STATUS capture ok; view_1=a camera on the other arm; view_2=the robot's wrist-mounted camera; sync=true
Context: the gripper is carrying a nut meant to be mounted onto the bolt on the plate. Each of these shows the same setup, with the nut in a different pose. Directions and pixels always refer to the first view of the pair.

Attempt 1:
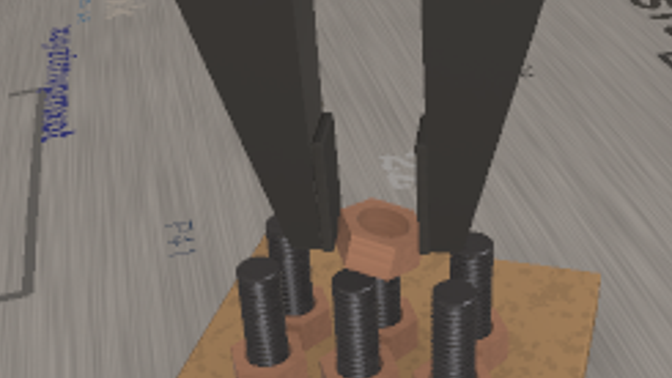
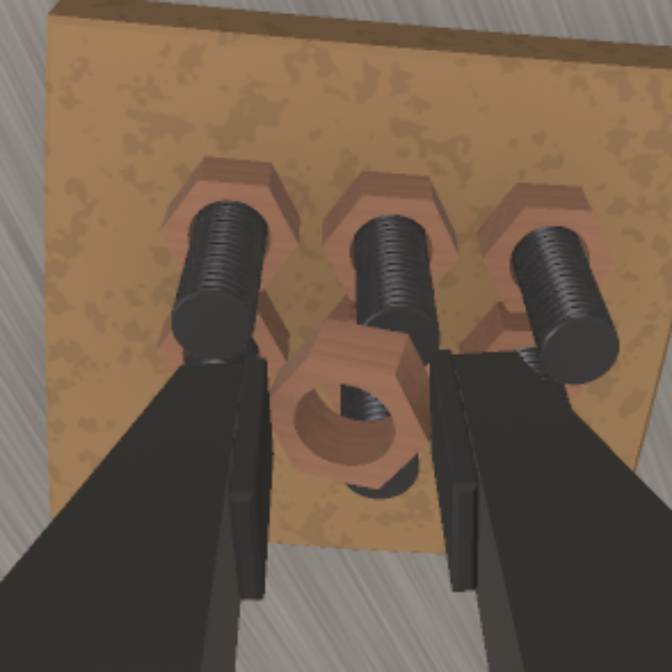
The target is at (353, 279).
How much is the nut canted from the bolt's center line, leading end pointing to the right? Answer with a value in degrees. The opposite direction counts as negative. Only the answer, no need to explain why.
-13

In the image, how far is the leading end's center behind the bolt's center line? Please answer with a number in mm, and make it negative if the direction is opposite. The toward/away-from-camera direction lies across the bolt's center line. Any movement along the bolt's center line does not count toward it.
1.1
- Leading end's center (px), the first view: (375, 255)

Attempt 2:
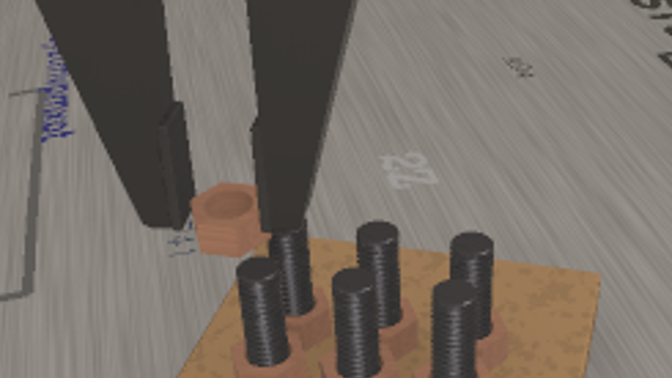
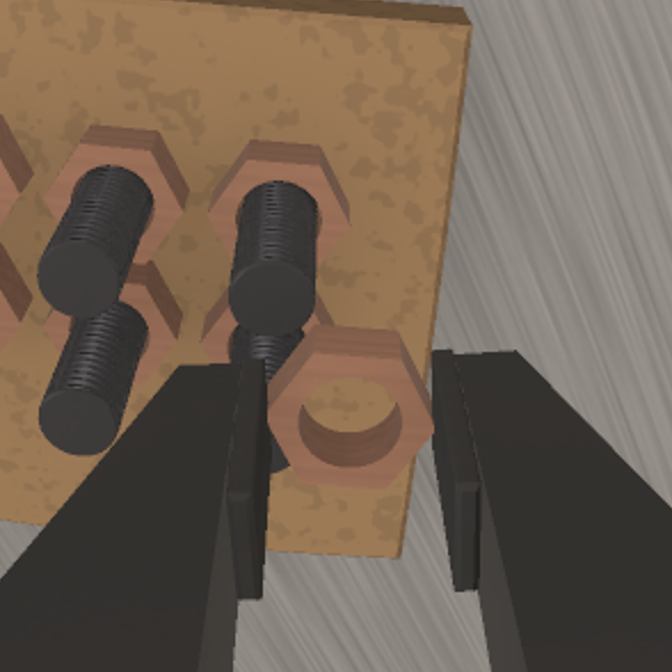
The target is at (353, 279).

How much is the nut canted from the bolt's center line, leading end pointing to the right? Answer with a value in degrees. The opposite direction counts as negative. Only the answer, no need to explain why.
1

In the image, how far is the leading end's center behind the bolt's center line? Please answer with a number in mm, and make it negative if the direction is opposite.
16.7
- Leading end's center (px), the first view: (232, 234)

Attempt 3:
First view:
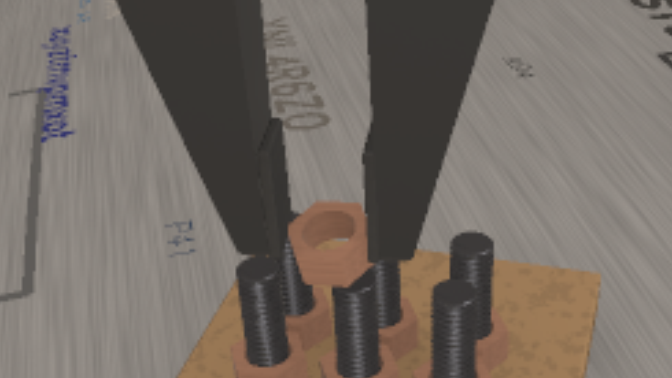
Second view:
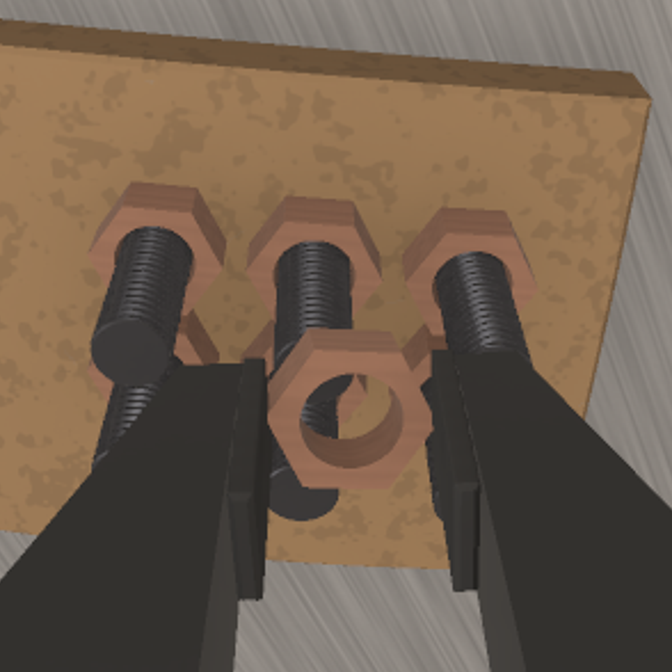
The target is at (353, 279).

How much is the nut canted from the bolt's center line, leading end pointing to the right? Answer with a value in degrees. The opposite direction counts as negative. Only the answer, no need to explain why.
8

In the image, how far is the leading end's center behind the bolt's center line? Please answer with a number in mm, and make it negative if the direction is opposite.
0.3
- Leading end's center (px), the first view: (336, 257)

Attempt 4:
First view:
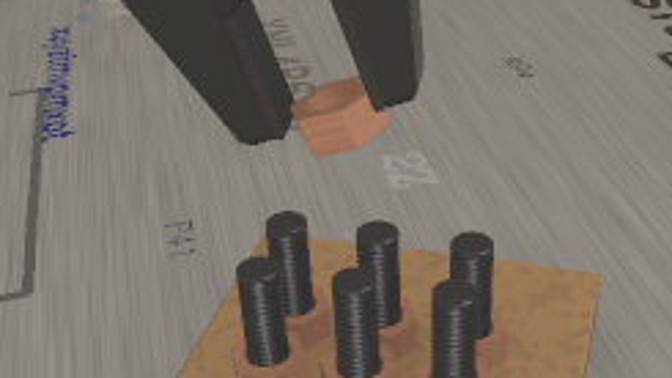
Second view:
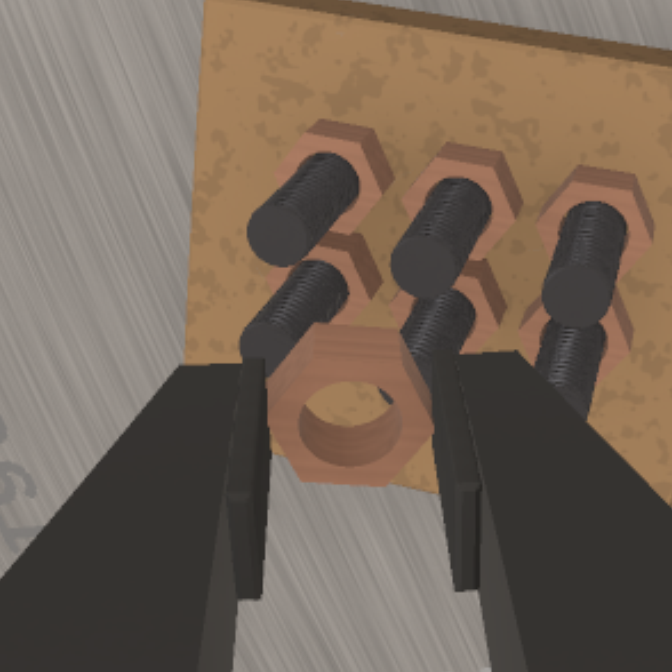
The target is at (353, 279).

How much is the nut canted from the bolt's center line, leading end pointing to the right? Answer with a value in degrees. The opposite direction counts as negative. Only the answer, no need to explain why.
18

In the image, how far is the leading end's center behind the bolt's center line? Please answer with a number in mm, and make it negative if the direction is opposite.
-0.1
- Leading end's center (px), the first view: (347, 134)
